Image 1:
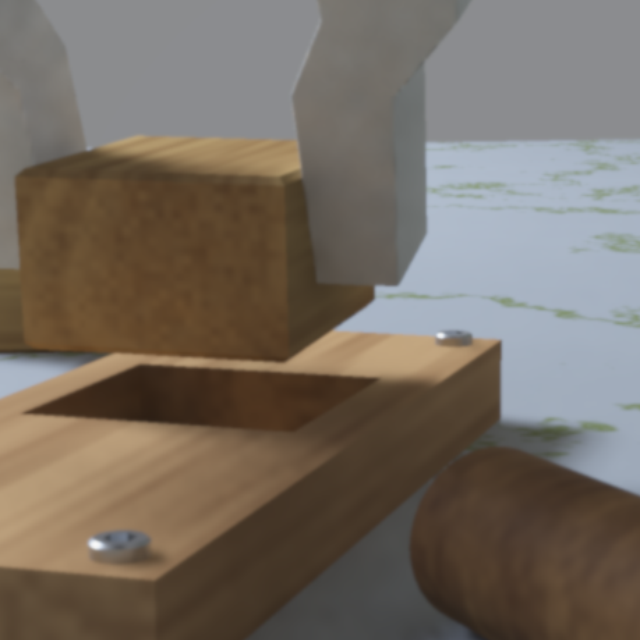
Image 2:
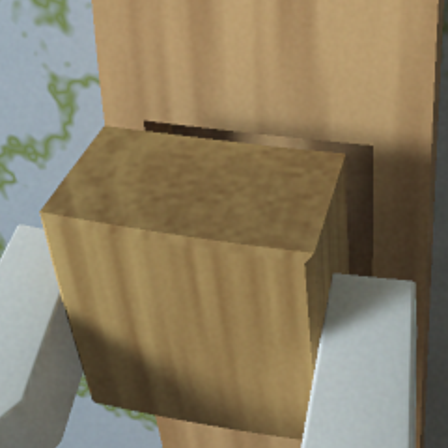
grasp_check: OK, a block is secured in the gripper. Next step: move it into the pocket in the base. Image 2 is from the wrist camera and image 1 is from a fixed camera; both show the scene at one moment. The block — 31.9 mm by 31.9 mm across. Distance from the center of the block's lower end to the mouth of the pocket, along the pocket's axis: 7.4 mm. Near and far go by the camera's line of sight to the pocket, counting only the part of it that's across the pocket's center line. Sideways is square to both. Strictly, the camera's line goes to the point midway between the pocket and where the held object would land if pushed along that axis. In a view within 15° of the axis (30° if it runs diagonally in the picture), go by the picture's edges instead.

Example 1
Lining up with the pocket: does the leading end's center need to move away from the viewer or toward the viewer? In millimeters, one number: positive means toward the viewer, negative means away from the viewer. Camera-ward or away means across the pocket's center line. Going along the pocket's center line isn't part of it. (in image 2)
-3.1
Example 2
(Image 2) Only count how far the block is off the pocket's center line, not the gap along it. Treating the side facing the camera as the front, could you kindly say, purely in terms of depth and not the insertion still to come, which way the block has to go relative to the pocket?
Toward the back
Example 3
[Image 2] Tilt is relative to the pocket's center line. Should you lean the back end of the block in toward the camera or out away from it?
toward
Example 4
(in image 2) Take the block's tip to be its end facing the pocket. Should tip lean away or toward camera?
away
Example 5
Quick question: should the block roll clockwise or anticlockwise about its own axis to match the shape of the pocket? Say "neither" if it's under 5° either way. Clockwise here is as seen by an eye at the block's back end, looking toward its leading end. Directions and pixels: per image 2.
neither
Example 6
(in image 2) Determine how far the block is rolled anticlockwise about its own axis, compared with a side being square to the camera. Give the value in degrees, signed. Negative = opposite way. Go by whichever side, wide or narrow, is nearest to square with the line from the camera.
+23.2
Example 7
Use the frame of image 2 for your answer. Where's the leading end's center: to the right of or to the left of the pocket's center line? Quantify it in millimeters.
3.3 mm left
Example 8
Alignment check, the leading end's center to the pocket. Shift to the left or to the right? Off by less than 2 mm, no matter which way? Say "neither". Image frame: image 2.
right
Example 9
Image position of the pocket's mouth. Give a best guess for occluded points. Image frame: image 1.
(210, 394)
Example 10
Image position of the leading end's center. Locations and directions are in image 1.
(208, 326)
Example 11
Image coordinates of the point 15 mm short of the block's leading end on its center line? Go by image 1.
(204, 203)
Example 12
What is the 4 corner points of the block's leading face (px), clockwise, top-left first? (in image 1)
(35, 348), (144, 295), (366, 307), (284, 363)
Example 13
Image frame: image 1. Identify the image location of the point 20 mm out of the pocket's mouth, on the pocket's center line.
(207, 226)
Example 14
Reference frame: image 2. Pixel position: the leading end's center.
(232, 236)
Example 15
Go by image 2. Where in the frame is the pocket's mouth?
(260, 232)
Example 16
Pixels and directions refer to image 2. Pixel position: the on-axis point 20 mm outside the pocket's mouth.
(221, 320)
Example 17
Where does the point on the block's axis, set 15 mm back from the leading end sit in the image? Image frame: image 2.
(199, 310)
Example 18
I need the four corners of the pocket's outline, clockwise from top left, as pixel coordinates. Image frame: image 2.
(143, 120), (373, 145), (373, 331), (167, 302)
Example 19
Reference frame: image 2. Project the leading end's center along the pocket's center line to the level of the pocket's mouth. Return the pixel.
(247, 206)
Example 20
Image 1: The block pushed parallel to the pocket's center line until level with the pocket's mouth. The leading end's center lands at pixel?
(209, 387)
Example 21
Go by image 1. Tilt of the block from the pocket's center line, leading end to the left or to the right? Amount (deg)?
1.3° right
